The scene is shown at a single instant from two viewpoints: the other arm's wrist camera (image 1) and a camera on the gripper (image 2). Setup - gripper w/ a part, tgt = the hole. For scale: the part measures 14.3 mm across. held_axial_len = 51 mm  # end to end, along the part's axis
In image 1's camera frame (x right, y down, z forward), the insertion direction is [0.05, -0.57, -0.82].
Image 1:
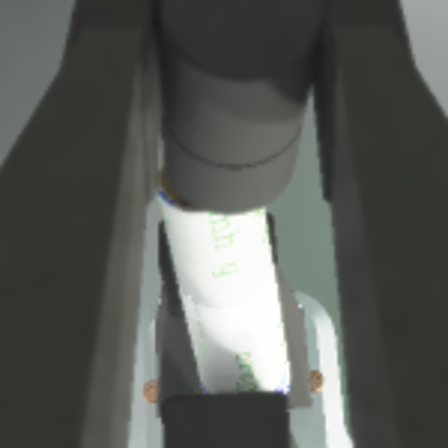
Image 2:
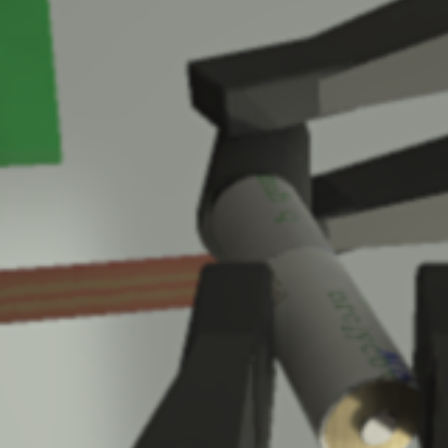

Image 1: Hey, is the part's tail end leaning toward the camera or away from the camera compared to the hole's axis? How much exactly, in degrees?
Toward, 18°
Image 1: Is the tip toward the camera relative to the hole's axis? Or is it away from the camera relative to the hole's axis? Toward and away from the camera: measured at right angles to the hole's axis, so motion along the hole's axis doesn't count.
Toward
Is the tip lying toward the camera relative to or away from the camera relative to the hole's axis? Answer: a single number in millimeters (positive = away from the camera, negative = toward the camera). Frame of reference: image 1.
-1.1
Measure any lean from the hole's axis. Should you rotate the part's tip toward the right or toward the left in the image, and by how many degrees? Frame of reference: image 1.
Toward the right, 10°
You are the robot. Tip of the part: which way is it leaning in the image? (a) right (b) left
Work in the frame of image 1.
b
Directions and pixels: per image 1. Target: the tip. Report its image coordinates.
[205, 171]
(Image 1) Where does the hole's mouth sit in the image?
[229, 152]
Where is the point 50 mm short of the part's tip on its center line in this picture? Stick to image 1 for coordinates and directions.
[246, 381]
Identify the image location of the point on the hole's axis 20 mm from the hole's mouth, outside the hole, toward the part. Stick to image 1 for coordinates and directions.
[224, 208]
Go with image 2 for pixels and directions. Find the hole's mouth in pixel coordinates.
[252, 222]
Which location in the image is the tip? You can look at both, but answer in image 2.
[255, 215]
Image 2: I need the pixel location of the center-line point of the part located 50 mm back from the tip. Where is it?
[375, 423]
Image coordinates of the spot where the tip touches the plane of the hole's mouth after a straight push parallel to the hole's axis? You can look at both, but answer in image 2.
[256, 204]
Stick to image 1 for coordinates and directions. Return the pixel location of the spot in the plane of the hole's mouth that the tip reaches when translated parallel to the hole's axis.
[206, 158]
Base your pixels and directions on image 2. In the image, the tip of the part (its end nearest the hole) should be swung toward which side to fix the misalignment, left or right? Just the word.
right
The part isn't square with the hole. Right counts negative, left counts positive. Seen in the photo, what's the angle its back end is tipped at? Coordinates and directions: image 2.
-20°
